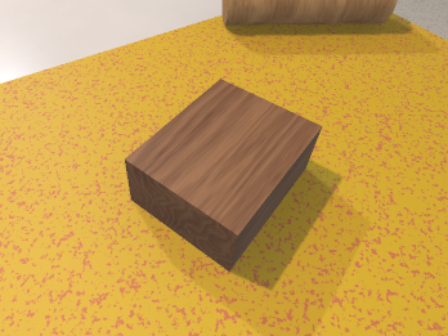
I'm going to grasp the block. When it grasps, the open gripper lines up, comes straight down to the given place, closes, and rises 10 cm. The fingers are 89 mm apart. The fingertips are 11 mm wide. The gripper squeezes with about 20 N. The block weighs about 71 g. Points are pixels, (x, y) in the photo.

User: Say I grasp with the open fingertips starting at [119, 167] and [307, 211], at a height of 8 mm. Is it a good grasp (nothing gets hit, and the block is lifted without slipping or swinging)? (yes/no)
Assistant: yes
